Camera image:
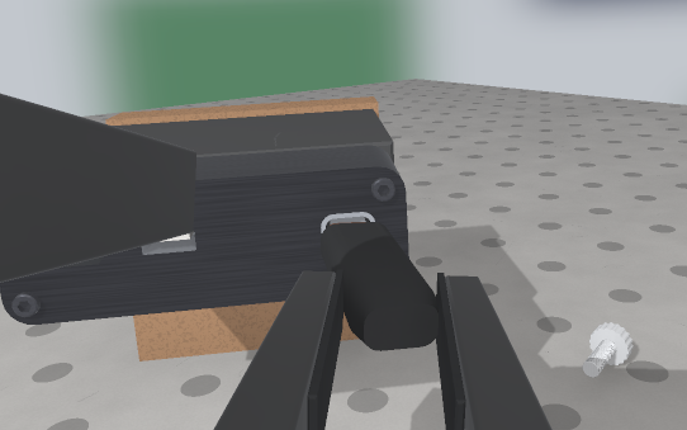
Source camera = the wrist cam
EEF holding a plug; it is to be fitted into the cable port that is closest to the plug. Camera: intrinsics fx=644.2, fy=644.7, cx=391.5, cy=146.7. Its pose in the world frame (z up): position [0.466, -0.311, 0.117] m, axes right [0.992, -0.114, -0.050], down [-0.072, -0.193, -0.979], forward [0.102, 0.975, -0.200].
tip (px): (349, 232)
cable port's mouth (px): (348, 227)
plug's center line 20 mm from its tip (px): (366, 263)
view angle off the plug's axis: 21°
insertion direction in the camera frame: [-0.11, -0.19, 0.97]
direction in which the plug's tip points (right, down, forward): [-0.24, -0.19, 0.95]
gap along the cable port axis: 3 mm
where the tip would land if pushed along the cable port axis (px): (348, 227)
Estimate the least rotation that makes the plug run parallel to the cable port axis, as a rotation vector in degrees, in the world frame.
[-1, 0, -7]
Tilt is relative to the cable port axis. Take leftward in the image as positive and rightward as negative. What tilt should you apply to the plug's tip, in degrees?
-7°
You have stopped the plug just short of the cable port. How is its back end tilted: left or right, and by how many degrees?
Right, 7°
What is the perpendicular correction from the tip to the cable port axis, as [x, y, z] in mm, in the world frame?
[0.0, 0.0, 0.0]
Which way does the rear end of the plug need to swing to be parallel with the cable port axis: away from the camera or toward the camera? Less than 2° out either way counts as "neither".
neither
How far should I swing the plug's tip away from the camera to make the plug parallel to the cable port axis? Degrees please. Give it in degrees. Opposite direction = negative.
1
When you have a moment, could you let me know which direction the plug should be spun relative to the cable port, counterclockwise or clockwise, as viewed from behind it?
Counterclockwise
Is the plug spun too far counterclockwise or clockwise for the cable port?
Clockwise
